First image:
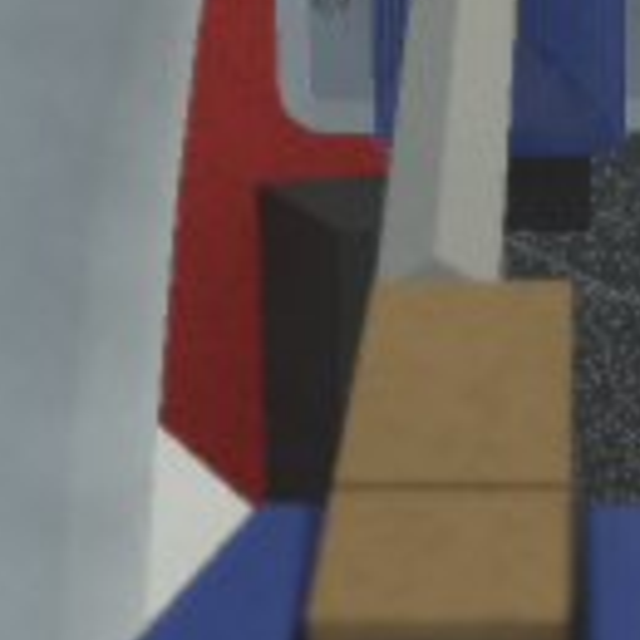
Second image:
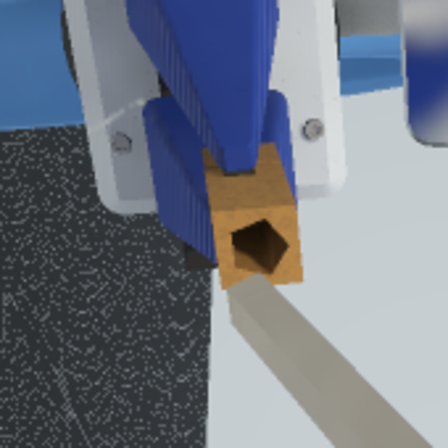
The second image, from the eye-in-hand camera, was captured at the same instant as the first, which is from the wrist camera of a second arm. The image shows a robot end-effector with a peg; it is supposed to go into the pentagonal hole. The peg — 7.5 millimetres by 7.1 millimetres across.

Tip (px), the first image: [437, 309]
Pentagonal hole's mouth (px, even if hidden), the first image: [475, 372]
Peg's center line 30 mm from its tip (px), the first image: [460, 48]
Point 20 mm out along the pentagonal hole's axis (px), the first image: [489, 230]
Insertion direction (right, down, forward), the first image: [0.00, 0.49, -0.87]
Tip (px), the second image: [253, 301]
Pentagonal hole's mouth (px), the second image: [258, 248]
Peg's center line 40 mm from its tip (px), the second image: [368, 426]
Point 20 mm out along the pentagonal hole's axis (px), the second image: [271, 300]
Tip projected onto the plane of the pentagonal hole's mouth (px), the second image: [246, 270]
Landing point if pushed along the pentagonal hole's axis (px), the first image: [425, 402]

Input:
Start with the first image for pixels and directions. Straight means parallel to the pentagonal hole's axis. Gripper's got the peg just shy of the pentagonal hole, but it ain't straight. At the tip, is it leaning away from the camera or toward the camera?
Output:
Away

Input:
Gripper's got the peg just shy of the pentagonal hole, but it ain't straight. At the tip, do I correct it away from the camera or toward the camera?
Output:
Toward

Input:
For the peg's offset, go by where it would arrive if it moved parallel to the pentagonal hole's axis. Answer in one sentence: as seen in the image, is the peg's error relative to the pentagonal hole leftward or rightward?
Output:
Its error is leftward.

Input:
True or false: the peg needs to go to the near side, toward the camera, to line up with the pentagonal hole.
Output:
True

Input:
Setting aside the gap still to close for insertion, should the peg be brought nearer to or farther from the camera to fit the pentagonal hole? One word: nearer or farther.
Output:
nearer

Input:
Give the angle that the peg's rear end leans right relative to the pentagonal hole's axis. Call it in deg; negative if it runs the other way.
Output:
-1.4

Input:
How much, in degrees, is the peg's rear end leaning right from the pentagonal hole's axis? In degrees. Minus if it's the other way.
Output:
-1.4
